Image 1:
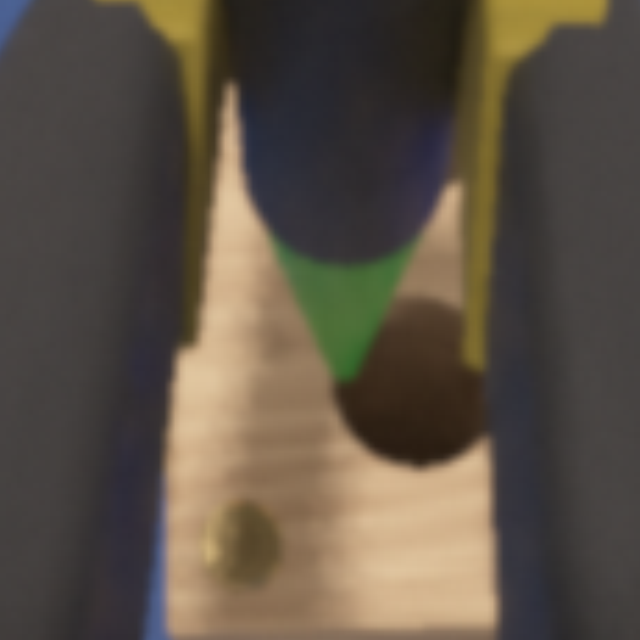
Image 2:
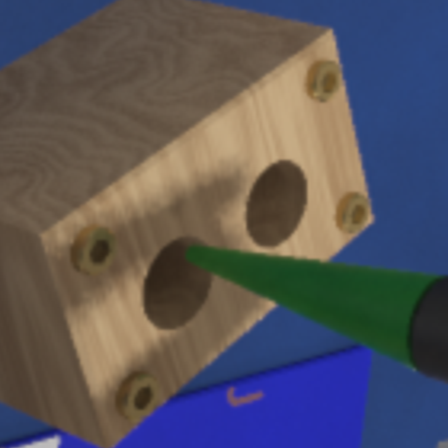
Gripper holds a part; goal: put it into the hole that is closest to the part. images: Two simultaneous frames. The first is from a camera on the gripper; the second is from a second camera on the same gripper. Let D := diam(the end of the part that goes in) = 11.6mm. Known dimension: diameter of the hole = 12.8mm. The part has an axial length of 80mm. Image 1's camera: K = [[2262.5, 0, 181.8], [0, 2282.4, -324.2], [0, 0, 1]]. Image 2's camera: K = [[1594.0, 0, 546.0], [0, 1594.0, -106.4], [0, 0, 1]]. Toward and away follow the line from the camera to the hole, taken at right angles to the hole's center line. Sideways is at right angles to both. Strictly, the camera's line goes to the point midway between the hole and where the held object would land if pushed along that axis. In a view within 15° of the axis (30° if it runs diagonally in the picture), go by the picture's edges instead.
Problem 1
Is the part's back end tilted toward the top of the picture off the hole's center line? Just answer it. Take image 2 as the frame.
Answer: yes

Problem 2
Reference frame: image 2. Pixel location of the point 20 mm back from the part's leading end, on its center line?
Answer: [306, 286]

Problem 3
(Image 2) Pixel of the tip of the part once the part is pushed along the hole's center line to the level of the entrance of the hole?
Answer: [172, 246]

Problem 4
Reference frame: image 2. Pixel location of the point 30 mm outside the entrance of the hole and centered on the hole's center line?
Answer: [346, 342]

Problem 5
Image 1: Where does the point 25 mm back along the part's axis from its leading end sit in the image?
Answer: [343, 254]

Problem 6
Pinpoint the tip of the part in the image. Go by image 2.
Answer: [191, 253]

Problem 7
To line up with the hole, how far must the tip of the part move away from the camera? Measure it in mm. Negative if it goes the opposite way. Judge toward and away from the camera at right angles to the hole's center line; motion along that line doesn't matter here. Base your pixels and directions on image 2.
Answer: 3.8

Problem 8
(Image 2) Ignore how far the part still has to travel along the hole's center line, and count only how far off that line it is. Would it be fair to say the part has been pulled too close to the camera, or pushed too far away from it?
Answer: pulled

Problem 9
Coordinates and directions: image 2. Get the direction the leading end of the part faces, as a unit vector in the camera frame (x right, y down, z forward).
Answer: [-0.84, -0.09, 0.53]

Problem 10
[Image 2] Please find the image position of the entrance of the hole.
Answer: [178, 282]

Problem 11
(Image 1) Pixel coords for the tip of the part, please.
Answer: [342, 363]

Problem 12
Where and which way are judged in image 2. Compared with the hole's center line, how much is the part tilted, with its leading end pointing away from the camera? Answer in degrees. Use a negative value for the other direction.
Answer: -1

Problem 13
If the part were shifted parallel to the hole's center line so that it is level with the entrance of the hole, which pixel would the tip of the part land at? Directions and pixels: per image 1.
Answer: [341, 375]

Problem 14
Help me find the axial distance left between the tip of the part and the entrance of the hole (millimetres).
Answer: 3.7

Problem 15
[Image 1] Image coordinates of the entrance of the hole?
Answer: [416, 381]
